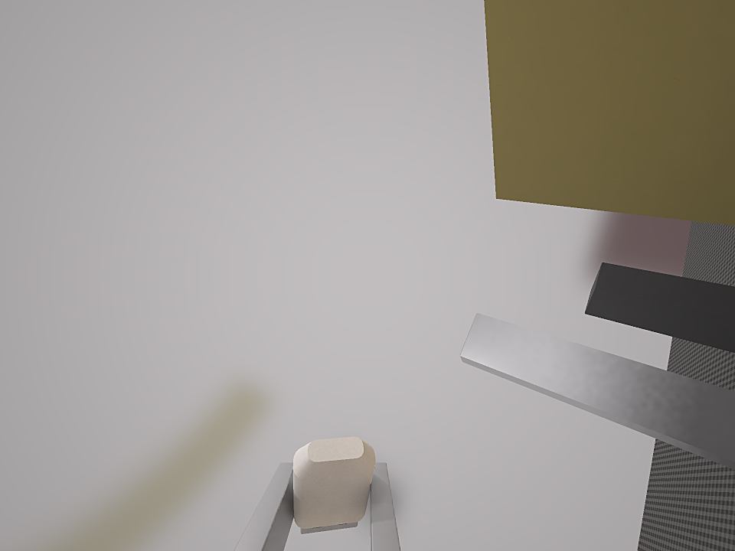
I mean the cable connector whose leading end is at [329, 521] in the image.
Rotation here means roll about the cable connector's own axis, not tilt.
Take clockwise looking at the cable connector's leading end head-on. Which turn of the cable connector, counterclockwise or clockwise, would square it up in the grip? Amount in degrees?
Counterclockwise, 9 degrees

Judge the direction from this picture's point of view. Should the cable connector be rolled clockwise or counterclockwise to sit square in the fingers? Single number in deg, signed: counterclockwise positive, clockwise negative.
-9

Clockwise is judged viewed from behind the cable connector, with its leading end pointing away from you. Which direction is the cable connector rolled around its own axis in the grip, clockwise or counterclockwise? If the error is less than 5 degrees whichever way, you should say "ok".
Counterclockwise

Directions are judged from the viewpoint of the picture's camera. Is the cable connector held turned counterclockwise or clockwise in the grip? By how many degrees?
Counterclockwise, 9 degrees
